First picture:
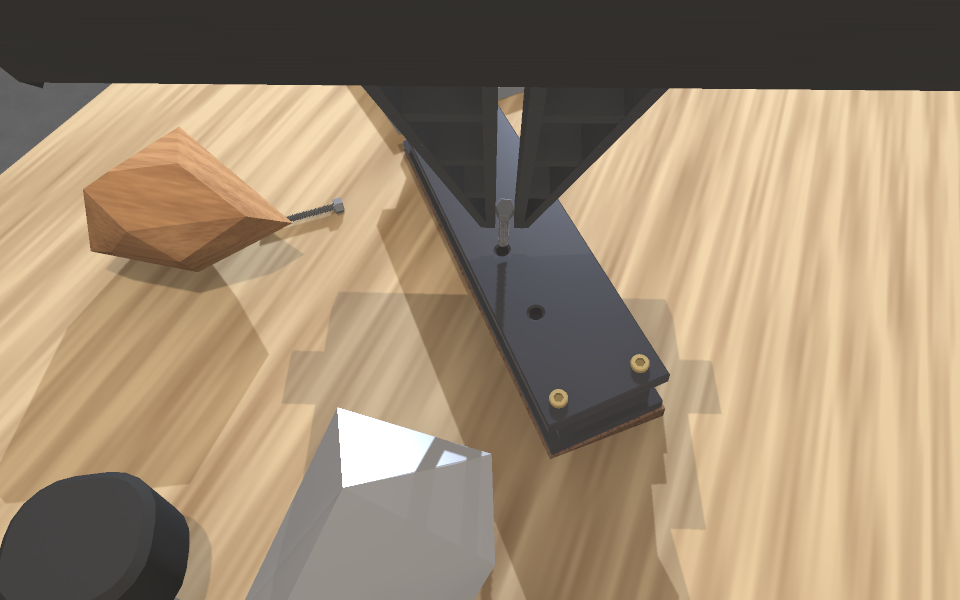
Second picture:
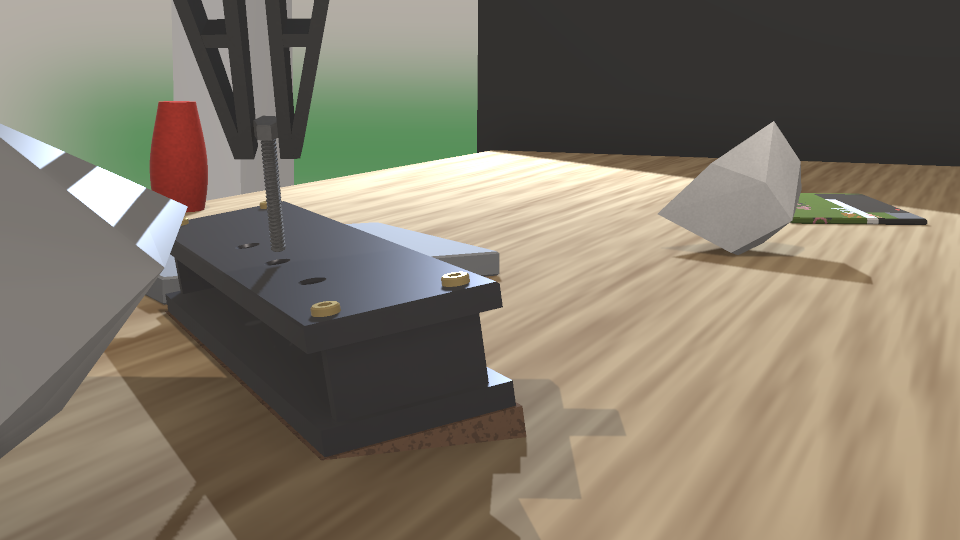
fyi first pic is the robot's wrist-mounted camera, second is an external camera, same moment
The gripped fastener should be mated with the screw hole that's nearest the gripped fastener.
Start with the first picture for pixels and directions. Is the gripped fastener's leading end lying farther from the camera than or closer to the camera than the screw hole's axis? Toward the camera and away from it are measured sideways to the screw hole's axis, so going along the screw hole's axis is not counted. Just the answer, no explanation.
Farther
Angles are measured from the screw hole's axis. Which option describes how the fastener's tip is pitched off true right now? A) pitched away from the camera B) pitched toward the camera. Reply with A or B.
A
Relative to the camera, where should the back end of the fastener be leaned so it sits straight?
Away from the camera
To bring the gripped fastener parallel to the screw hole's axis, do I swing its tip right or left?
Right
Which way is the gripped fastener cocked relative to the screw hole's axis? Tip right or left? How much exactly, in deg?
Left, 4.1 degrees
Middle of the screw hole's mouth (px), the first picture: (502, 249)
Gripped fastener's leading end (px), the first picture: (503, 242)
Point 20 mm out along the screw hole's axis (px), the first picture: (494, 205)
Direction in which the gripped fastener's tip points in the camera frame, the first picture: [0.01, 0.23, 0.97]
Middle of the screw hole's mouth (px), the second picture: (277, 262)
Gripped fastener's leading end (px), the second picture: (278, 248)
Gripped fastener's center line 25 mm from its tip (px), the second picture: (267, 132)
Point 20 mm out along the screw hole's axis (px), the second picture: (260, 161)
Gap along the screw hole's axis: 2 mm
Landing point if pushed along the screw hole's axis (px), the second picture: (280, 260)
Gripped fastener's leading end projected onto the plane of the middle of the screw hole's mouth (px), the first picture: (503, 247)
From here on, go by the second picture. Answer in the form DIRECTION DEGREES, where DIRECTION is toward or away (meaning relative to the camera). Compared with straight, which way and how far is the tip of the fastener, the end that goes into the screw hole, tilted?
away 19.5
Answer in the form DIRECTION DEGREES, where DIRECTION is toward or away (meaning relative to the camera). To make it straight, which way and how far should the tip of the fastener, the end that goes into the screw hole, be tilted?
toward 19.5
